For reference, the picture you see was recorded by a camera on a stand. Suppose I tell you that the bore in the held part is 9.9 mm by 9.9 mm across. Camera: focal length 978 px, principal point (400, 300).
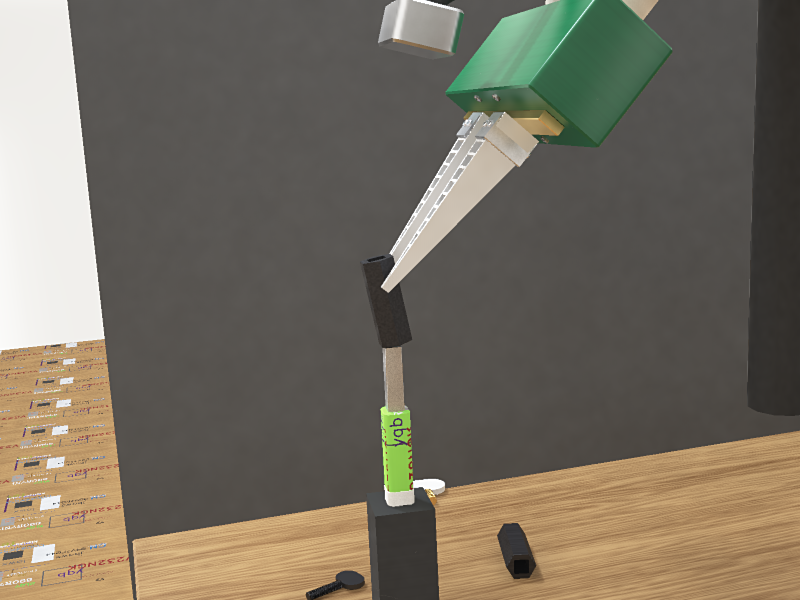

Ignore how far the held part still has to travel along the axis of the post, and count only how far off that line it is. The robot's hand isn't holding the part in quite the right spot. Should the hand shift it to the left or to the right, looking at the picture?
It should shift it to the left.
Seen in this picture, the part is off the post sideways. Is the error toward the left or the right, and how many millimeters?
Toward the right, 2.3 mm
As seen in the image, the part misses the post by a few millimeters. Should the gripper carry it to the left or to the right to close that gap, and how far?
To the left, 2.3 mm
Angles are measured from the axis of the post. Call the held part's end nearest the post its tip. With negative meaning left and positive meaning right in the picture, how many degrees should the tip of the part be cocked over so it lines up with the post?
-10°
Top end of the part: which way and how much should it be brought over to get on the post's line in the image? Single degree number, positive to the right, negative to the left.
10°
